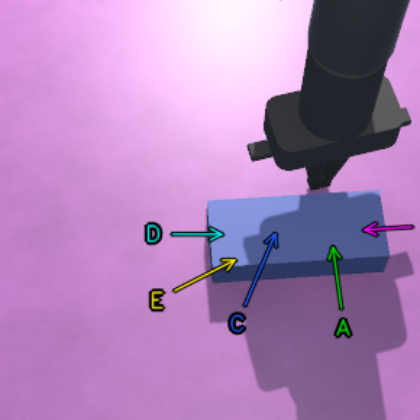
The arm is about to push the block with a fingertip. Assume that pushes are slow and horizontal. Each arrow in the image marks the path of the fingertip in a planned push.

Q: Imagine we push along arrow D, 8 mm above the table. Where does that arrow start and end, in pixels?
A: From (172, 234) to (221, 234)

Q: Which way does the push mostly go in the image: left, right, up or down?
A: right

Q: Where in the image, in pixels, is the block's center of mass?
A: (295, 236)

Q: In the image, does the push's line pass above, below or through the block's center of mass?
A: Through it

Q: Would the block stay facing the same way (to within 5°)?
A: Yes
